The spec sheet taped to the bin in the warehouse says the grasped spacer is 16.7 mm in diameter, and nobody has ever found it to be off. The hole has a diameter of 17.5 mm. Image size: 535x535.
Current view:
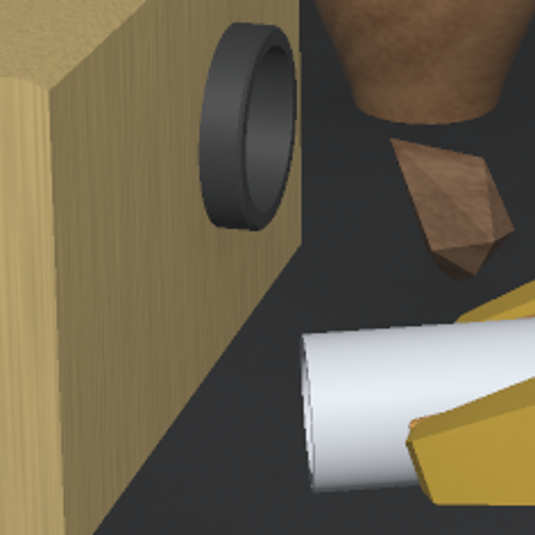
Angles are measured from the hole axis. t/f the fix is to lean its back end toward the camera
true
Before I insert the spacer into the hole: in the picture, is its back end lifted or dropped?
Lifted
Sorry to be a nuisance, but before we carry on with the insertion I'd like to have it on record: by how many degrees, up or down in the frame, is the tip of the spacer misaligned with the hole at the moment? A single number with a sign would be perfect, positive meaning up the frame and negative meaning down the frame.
-10°
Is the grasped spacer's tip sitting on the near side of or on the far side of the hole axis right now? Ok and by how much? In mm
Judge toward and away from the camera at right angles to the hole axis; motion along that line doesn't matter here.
14.1 mm to the far side
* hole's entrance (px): (270, 128)
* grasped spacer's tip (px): (307, 413)
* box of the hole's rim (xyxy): [246, 45, 292, 212]
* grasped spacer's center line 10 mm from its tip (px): (400, 406)
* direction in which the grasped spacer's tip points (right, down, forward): [-1.00, 0.06, -0.07]
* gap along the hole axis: 3.4 mm
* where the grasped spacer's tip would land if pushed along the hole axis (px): (276, 409)
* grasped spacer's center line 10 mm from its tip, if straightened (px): (398, 423)
